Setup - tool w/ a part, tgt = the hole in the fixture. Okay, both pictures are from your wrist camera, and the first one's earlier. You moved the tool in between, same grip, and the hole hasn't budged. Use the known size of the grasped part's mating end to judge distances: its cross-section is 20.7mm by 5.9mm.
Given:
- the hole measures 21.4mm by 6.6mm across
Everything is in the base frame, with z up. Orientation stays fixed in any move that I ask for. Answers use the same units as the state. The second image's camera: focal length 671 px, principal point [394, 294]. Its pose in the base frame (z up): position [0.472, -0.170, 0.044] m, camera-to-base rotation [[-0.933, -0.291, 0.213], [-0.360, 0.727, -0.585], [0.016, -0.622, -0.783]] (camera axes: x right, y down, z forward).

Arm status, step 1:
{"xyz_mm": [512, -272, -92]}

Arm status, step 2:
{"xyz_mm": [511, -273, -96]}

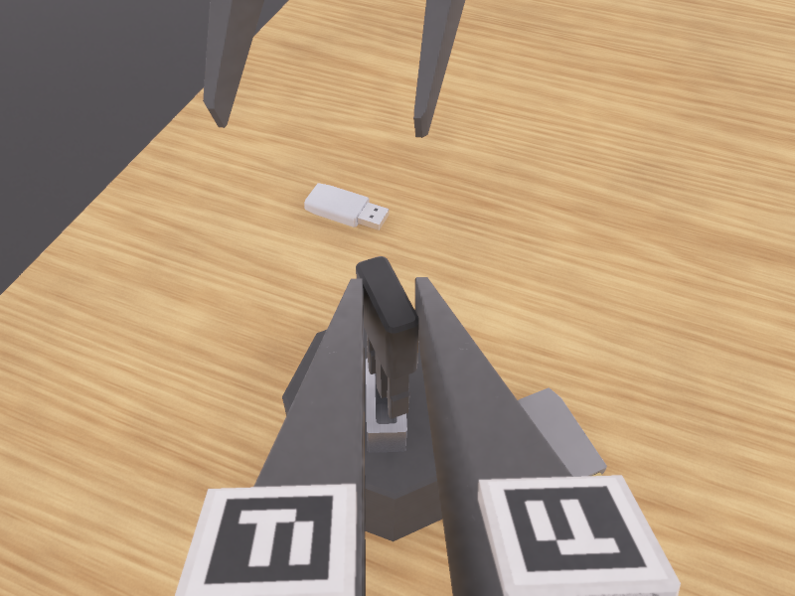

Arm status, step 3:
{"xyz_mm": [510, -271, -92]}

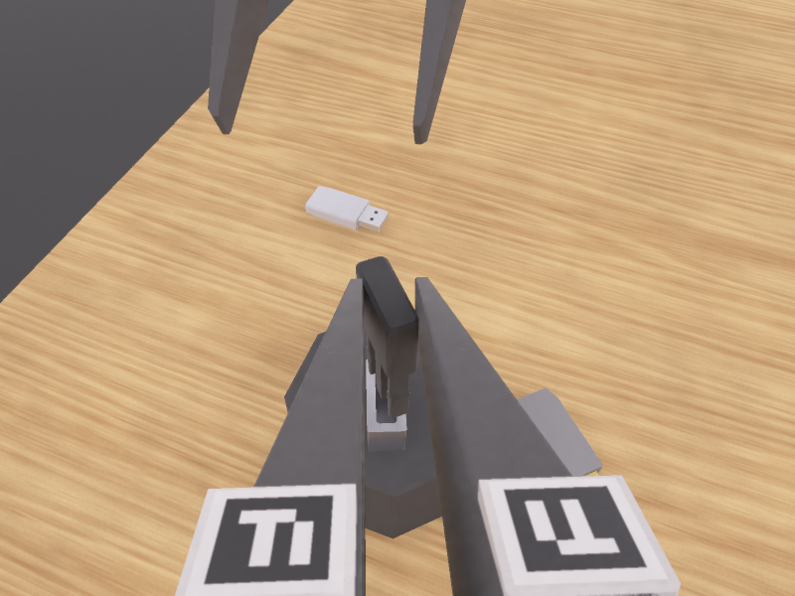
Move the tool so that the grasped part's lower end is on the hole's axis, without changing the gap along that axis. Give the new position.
[513, -277, -92]

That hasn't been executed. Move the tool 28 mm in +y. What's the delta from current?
[0, 28, 0]

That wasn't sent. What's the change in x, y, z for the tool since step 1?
[-2, 1, 0]
